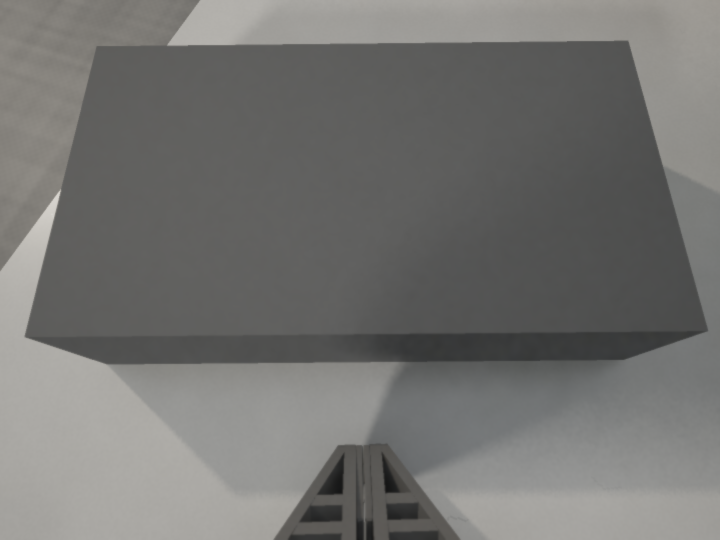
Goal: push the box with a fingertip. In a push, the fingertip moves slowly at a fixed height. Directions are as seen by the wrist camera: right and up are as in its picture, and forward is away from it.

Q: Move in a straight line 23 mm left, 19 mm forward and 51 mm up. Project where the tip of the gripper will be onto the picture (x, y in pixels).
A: (270, 231)

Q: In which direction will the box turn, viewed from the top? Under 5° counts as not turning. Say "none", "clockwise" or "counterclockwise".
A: clockwise
